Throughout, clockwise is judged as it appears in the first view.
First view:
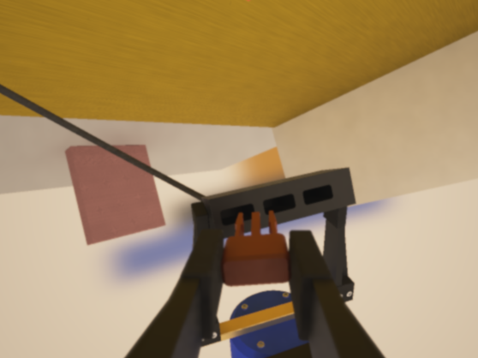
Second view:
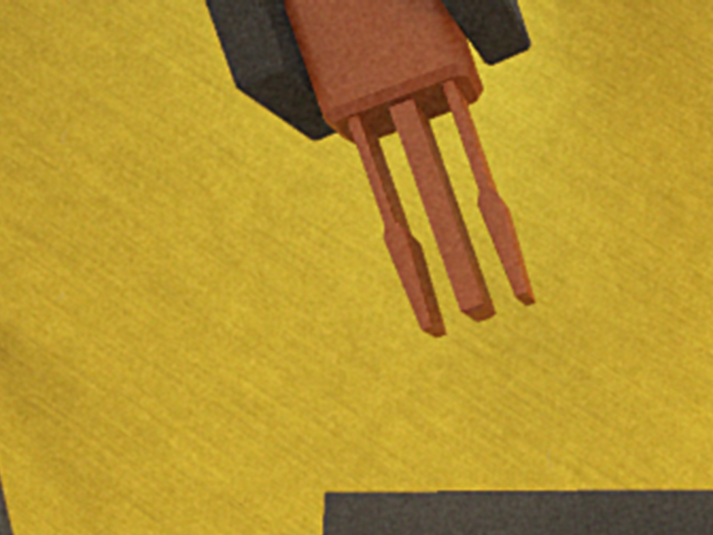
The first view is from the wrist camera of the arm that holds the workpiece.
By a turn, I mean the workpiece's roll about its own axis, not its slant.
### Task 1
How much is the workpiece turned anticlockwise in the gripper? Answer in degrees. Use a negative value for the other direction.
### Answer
5
